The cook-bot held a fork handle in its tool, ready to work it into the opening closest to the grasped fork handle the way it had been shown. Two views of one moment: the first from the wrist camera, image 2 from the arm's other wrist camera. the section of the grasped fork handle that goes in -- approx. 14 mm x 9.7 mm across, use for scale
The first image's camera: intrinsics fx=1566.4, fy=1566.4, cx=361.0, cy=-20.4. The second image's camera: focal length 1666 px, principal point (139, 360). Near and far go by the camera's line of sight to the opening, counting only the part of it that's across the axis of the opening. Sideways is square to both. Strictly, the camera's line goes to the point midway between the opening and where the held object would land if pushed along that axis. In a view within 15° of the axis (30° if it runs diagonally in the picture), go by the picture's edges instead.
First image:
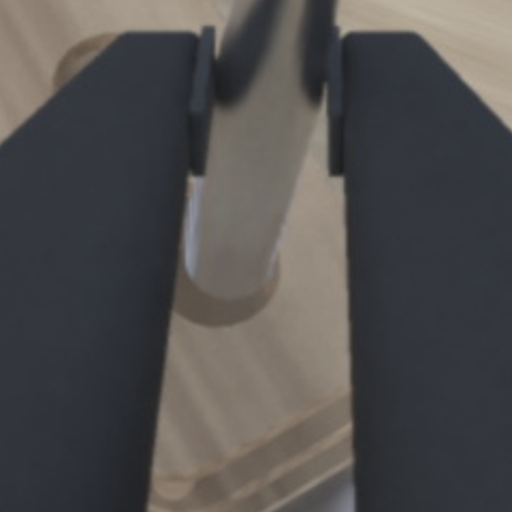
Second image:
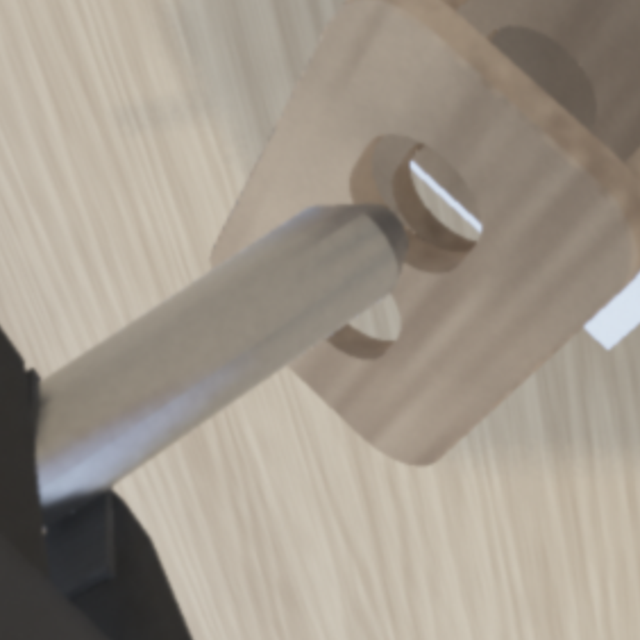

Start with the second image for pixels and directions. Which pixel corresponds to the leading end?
(377, 230)
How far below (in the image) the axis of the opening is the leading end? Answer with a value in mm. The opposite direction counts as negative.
-0.6
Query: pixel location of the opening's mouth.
(413, 205)
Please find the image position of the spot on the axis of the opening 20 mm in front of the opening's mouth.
(282, 329)
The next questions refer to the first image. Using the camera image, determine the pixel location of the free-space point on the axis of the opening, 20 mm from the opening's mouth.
(203, 182)
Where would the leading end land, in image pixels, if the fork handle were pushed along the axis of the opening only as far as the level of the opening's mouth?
(227, 278)
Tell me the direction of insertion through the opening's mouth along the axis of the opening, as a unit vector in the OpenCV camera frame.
[-0.04, 0.52, 0.85]
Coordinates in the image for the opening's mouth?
(210, 252)
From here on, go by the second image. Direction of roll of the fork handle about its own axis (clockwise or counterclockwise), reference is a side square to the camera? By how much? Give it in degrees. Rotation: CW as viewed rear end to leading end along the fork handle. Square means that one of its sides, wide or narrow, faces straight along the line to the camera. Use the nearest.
19° clockwise
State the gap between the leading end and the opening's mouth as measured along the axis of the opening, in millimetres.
7.3
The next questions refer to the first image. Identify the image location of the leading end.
(225, 255)
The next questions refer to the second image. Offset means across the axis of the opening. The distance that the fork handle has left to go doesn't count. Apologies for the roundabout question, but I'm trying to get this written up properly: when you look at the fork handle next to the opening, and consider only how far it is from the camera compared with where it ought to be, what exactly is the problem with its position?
It's too close to the camera
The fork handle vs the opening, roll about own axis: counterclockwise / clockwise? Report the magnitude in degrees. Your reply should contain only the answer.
31° clockwise
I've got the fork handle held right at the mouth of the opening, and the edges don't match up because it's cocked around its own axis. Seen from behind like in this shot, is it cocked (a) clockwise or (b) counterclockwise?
a
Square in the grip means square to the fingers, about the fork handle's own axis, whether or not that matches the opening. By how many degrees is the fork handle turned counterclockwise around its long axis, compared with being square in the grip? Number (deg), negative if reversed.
0
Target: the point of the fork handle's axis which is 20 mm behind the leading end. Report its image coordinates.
(220, 335)
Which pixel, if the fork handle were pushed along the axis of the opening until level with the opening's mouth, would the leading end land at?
(424, 186)
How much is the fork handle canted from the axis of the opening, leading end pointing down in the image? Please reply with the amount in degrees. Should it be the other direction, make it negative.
8
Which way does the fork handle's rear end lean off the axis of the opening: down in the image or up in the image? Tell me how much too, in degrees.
8° up
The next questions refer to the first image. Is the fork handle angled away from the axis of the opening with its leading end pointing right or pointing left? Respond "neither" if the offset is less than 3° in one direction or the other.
Left
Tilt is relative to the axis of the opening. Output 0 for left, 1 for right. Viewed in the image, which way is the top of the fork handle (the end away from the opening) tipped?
1
